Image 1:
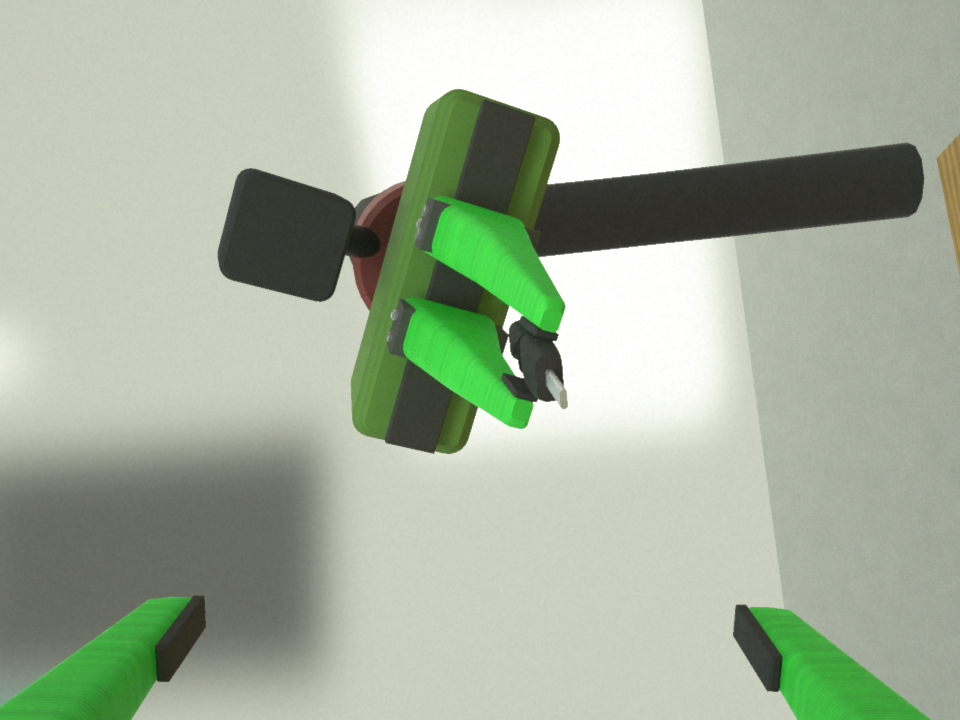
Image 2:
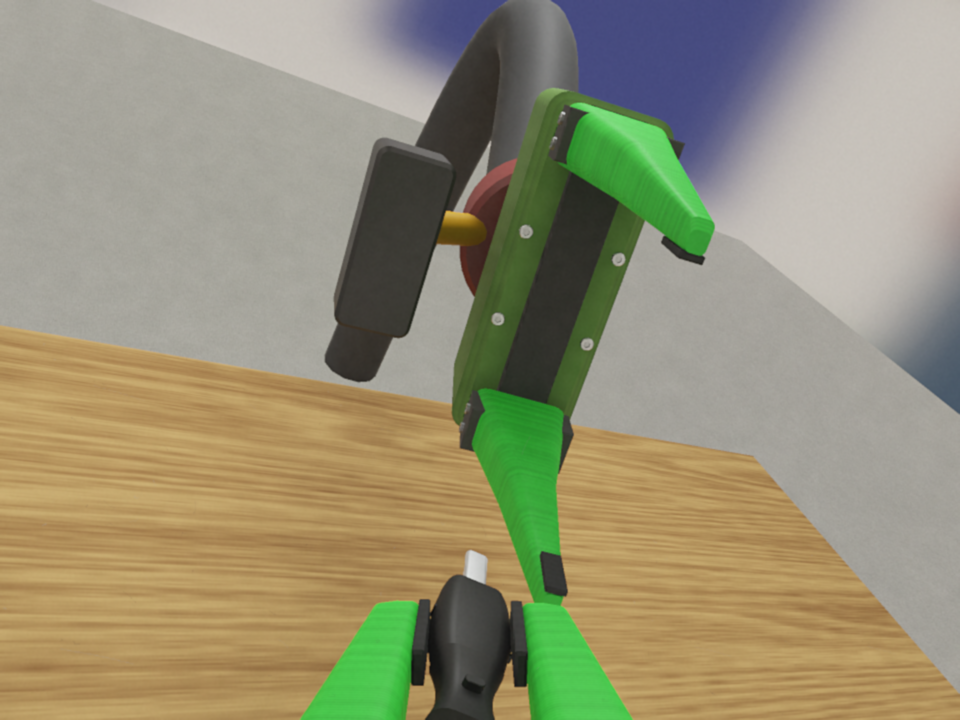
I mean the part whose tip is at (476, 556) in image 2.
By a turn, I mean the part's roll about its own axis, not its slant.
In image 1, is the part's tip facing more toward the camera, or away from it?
Toward

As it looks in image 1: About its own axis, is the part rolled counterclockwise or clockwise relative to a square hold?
Counterclockwise

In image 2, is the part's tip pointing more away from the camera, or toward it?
Away

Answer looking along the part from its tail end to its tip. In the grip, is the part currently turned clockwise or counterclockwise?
Clockwise

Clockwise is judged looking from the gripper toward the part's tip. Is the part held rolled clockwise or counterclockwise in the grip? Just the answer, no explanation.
Clockwise
